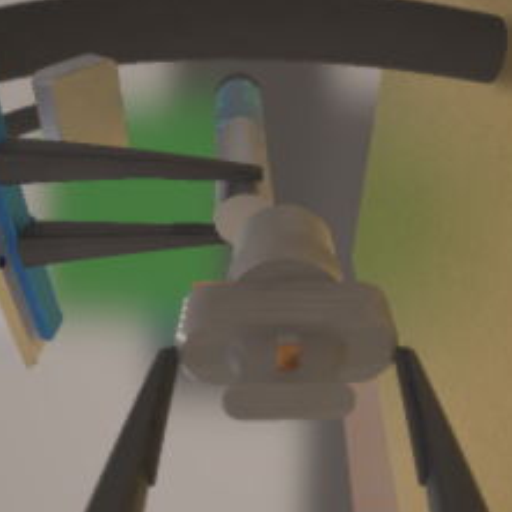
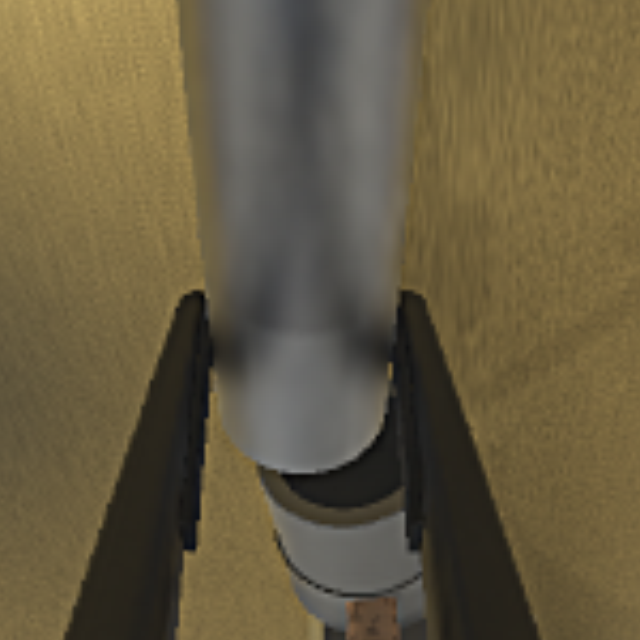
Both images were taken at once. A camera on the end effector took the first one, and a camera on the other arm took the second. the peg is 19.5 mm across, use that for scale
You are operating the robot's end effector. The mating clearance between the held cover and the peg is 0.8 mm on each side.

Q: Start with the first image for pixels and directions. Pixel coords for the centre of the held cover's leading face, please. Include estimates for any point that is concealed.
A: (283, 249)
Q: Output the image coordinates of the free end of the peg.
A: (245, 220)
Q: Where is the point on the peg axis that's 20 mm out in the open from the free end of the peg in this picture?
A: (247, 257)
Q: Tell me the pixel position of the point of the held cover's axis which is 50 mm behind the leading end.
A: (287, 358)
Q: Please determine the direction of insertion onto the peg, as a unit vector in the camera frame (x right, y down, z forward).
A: [-0.09, -0.68, 0.72]
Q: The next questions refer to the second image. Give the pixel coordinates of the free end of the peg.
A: (302, 400)
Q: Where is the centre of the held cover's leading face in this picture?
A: (348, 445)
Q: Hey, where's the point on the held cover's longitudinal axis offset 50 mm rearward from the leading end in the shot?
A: (381, 601)
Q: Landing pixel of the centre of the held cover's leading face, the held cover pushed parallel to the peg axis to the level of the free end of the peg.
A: (356, 332)
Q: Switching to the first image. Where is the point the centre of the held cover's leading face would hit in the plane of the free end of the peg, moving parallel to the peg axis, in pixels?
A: (276, 201)
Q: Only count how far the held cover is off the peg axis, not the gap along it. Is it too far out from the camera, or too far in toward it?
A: Too far in toward the camera, 6.1 mm.
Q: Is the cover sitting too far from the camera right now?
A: No
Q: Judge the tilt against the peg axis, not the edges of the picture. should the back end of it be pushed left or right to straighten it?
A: right
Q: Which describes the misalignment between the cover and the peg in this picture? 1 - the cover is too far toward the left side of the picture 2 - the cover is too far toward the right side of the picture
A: 2
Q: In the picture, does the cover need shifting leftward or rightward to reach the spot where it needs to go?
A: It needs shifting leftward.
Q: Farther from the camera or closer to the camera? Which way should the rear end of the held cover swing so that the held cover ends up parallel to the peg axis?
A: farther
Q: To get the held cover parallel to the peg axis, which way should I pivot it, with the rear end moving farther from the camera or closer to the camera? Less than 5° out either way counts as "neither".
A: farther
